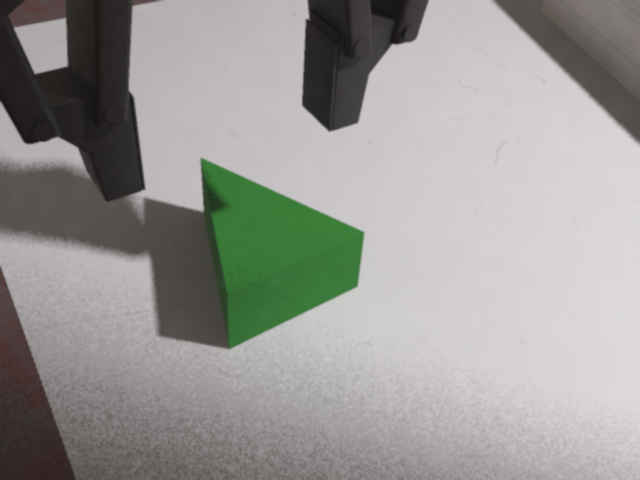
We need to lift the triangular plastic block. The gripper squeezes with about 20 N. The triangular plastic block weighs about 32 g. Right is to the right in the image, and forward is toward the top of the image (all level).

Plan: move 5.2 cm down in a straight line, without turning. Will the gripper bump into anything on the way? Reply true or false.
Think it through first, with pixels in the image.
Path of the gripper's tip: (229, 144) to (233, 285)
Height above the table: 6.5 cm to 1.3 cm
After 4.2 cm, a finger hits the triangular plastic block at (298, 217).
Answer: true
